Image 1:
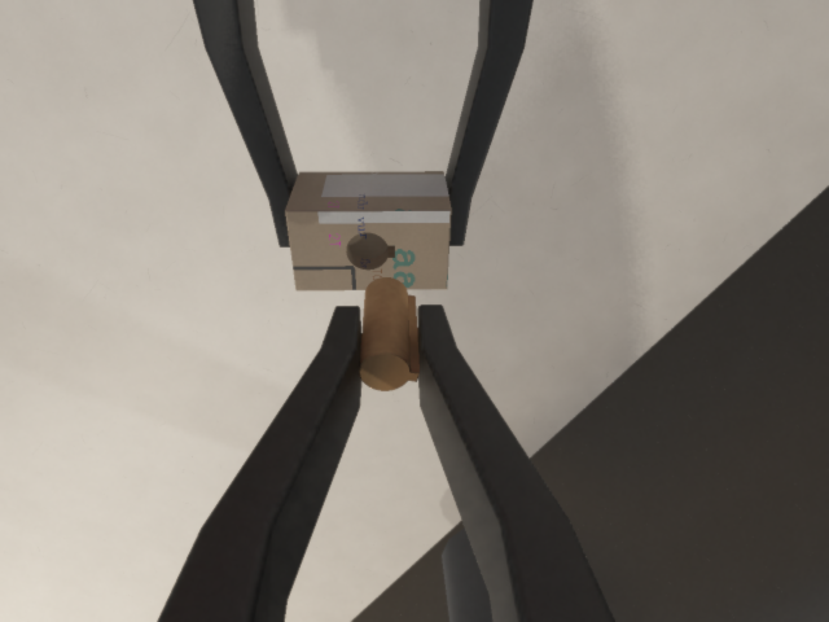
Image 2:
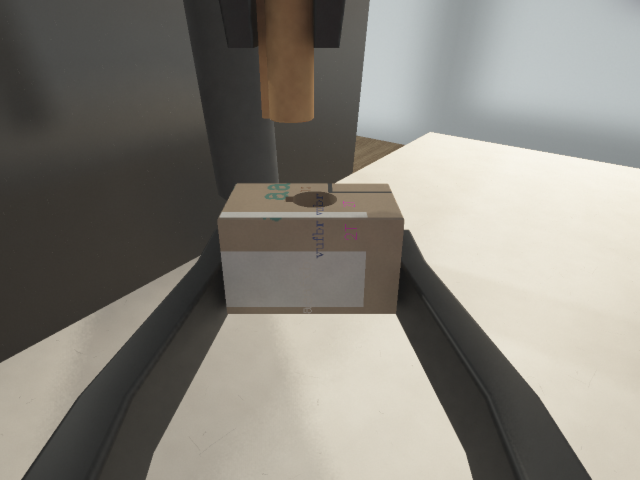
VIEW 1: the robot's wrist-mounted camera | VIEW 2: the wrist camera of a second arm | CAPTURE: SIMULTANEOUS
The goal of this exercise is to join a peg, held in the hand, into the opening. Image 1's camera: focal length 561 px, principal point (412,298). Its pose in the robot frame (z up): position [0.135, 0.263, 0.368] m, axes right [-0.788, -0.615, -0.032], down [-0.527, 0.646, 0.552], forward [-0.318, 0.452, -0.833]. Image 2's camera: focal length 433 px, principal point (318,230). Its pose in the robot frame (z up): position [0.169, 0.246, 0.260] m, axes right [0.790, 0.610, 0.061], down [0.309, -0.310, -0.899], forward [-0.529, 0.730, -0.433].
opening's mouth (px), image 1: (367,251)
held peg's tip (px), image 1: (386,294)
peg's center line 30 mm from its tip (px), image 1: (385,364)
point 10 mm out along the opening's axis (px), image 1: (366,267)
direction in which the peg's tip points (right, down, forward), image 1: [-0.03, -0.56, 0.83]
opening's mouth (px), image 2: (314,199)
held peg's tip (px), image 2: (291,118)
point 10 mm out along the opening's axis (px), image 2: (314,166)
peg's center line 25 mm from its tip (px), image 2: (289,19)
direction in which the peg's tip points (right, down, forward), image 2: [0.00, 0.91, 0.42]
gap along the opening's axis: 23.6 mm
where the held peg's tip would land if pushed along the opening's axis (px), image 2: (293,198)
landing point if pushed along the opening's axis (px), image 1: (387,253)
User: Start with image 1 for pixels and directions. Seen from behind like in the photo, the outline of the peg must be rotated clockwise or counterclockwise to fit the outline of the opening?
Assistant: counterclockwise
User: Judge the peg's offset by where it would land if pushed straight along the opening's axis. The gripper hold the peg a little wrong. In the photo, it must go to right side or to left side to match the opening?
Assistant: Left side
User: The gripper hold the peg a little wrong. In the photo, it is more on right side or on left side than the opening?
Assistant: Right side
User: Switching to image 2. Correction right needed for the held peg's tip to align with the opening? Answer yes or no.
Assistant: yes
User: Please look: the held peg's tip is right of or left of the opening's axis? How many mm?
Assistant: left, 6.2 mm
